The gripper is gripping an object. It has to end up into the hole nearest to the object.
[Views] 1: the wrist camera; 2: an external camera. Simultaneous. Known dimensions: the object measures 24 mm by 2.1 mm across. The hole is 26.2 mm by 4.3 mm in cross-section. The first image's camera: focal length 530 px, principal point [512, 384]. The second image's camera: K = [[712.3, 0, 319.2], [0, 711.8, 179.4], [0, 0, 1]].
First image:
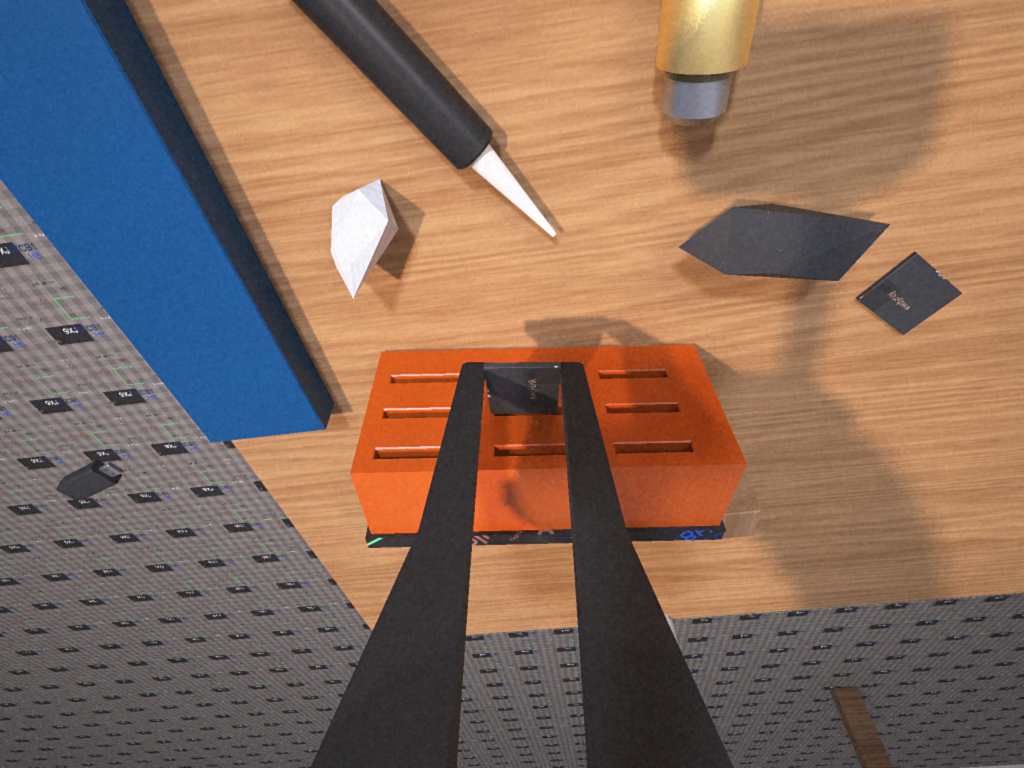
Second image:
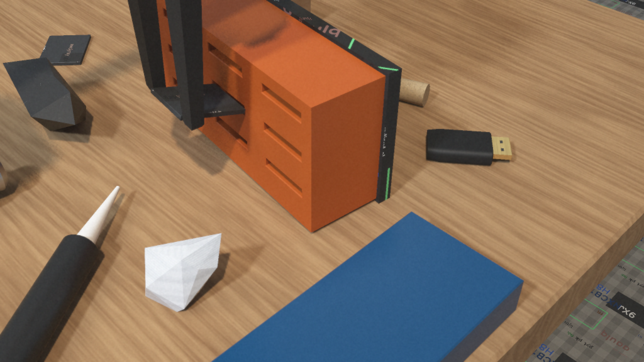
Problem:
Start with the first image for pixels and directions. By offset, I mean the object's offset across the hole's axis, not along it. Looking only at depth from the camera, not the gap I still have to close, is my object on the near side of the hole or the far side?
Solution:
It's on the near side.
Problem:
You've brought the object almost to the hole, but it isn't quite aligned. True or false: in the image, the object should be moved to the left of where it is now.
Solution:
False
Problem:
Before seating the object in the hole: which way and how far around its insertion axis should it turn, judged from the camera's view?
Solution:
counterclockwise 2°
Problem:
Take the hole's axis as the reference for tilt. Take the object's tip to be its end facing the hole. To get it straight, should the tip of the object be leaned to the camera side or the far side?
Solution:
Lean it 18° to the camera side.
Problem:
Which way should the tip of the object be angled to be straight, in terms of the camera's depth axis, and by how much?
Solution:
Toward the camera, 18°
